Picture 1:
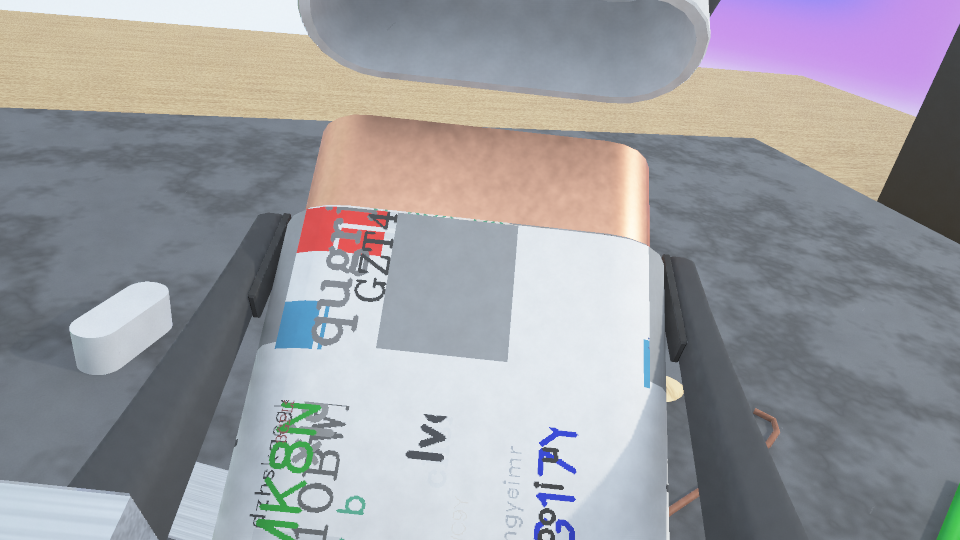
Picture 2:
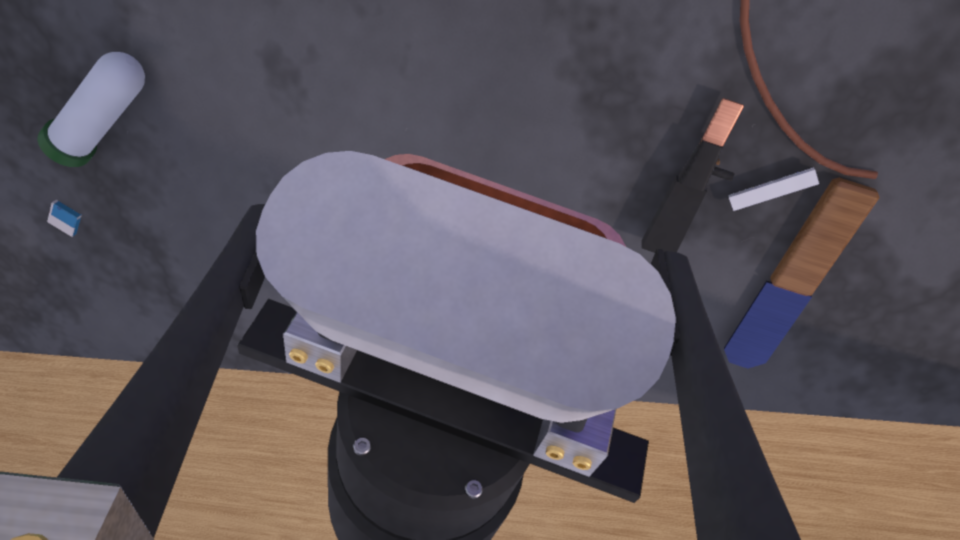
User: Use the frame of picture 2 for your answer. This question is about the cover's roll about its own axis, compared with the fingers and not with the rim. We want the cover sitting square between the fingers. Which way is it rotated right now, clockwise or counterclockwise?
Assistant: Right now it's rotated clockwise, by 14°.
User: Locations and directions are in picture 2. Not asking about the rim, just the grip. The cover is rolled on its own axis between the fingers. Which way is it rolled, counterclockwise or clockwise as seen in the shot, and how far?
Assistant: Clockwise, 14°
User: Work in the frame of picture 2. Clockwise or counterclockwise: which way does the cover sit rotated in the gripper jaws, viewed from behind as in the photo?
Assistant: Clockwise
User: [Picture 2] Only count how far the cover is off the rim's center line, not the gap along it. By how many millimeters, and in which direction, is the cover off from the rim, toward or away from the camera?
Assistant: 20 mm toward the camera
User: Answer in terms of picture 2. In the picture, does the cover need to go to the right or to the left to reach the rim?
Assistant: It needs to go to the right.
